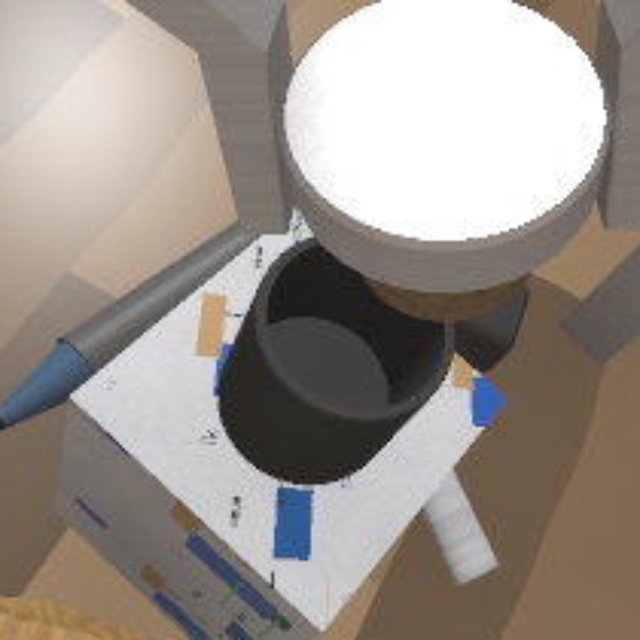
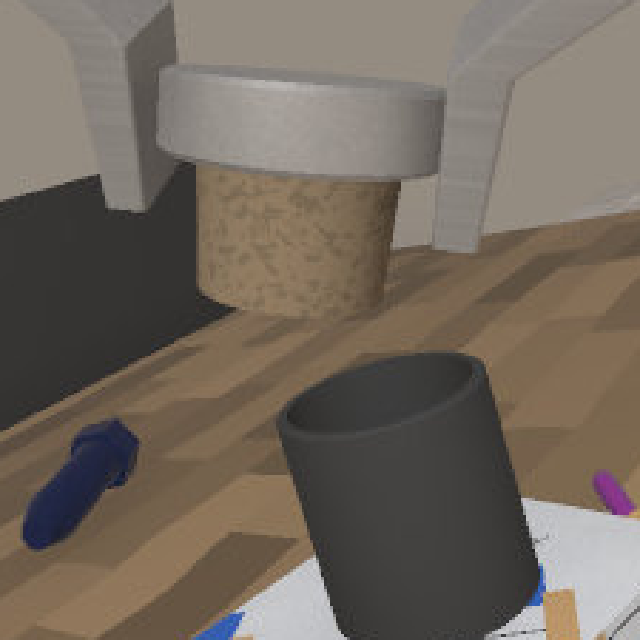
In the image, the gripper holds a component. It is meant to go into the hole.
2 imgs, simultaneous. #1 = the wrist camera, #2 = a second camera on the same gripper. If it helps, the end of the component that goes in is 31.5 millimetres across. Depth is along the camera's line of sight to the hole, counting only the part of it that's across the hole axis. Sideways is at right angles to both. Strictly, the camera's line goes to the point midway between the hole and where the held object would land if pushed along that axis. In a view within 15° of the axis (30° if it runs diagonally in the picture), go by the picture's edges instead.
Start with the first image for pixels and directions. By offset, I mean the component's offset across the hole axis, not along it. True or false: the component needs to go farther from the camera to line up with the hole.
False

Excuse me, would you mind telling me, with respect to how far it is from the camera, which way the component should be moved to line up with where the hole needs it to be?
Nearer the camera

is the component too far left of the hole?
no

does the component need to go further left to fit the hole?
yes

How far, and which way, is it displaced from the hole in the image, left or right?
4.1 mm right

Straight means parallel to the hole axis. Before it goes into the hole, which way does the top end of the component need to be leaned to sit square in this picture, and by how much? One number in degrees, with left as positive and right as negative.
-19°
